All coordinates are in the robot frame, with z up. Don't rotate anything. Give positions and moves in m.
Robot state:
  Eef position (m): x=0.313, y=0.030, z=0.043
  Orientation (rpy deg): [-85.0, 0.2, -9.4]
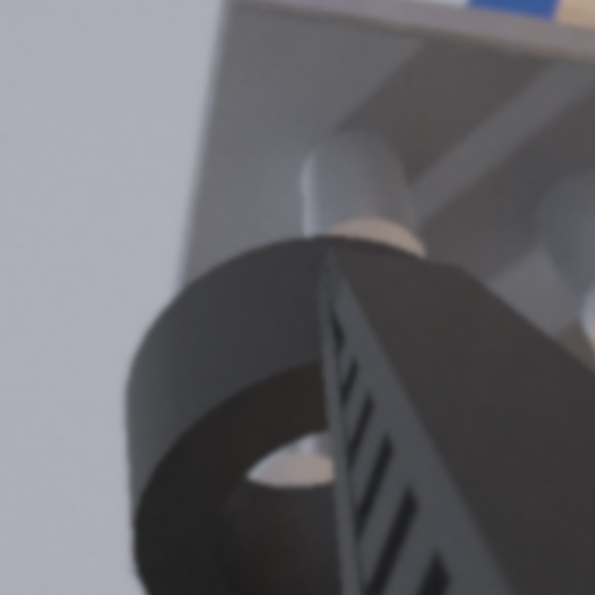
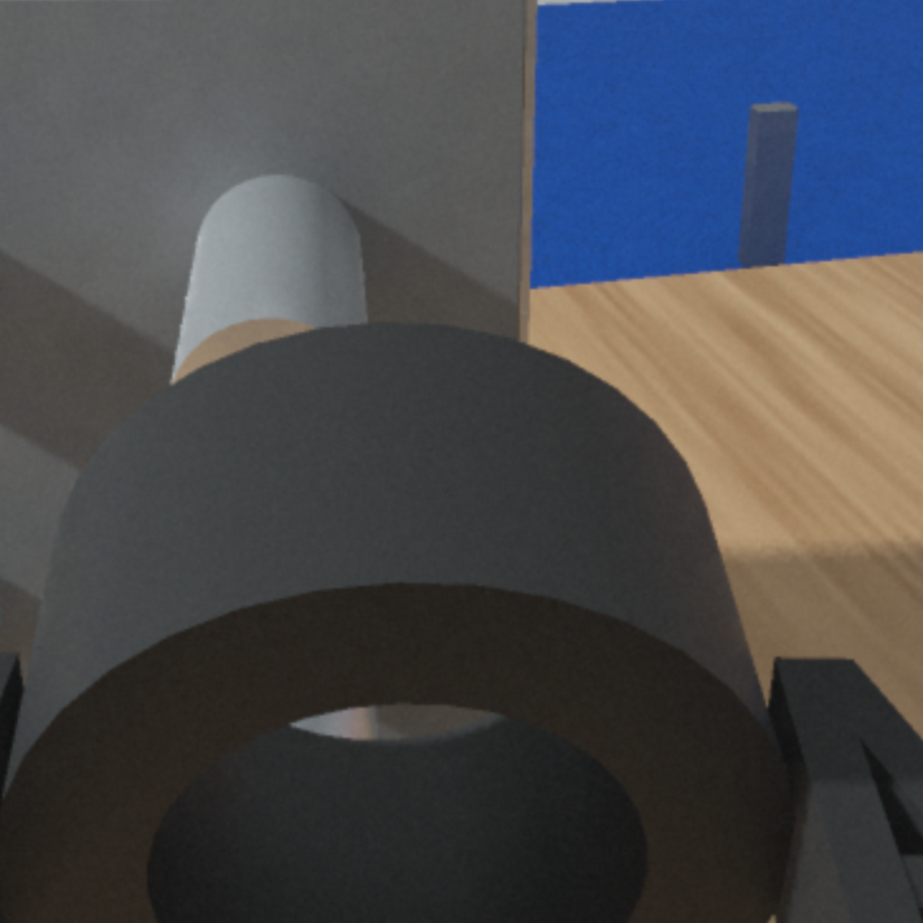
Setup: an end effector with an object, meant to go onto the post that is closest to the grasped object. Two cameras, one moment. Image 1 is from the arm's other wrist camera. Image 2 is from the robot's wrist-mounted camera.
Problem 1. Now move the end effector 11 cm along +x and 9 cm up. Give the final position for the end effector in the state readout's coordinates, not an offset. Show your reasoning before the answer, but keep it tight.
Now at x=0.313, y=0.030, z=0.043
Move by x=0.110, y=0.000, z=0.090
x: 0.313 + 0.110 = 0.423
y: 0.030 + 0.000 = 0.030
z: 0.043 + 0.090 = 0.133
Answer: x=0.423, y=0.030, z=0.133
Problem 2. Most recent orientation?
[-85.0, 0.2, -9.4]
